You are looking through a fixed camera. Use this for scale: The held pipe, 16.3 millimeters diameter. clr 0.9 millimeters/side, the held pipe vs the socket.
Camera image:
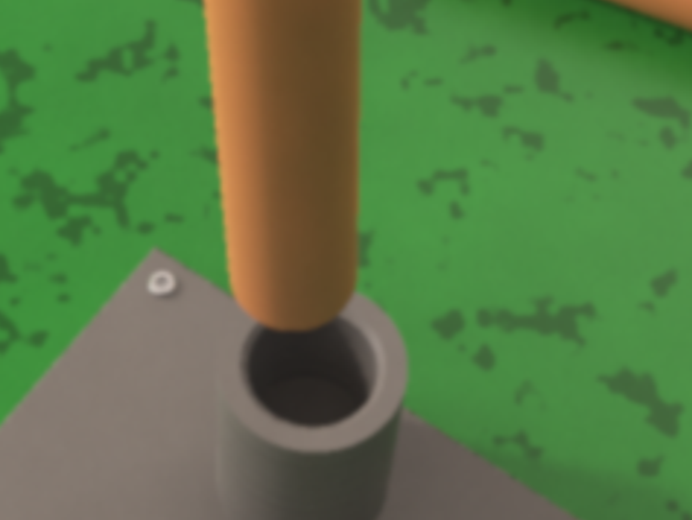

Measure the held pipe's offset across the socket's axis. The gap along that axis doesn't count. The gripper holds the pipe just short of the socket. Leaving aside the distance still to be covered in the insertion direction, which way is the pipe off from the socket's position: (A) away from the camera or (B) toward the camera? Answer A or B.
A
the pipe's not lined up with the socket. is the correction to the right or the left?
to the right
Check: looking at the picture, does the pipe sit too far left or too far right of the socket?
Too far left
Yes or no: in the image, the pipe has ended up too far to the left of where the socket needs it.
Yes
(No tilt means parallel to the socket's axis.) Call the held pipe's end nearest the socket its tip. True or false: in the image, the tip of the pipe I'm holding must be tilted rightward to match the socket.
False
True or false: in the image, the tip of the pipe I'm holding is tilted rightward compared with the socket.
True
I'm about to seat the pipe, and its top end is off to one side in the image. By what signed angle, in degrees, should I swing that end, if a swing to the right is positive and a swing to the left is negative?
3°
